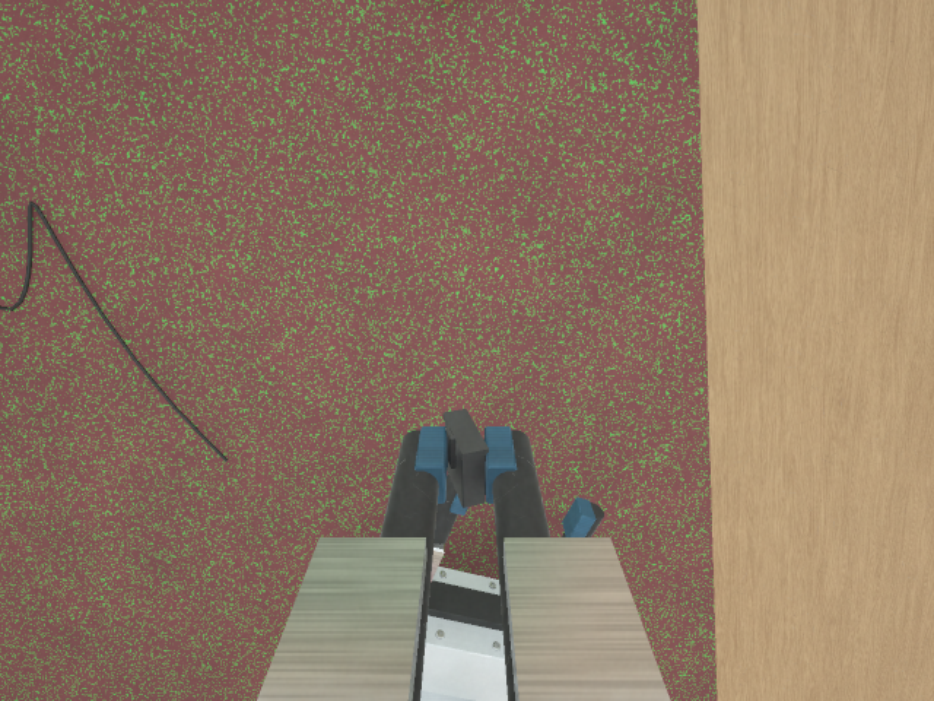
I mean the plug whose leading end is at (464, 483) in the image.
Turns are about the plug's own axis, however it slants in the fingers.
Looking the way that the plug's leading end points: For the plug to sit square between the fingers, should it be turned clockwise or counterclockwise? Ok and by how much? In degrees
17.5 deg clockwise
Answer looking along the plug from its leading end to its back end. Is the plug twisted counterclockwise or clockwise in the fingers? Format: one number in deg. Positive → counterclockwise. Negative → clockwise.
-17.5
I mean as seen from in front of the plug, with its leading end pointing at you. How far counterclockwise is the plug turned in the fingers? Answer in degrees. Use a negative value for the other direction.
-17.5
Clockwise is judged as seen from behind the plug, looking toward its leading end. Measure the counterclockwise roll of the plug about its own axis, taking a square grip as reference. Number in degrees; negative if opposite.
17.5
